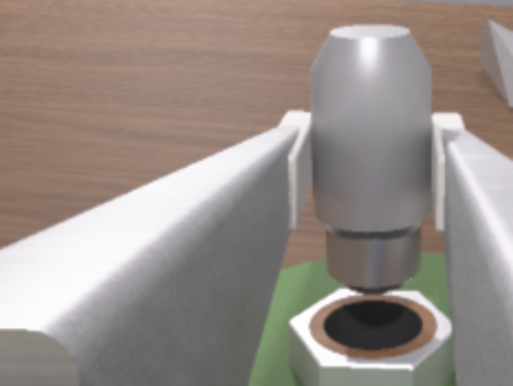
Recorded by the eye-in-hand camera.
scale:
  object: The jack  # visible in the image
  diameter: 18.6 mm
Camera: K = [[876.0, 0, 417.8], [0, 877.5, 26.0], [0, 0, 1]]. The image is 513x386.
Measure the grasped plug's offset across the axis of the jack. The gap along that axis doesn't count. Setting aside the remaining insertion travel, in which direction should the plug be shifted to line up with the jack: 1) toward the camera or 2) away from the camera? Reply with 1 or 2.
1

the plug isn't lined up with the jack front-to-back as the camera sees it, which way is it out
back, away from the camera
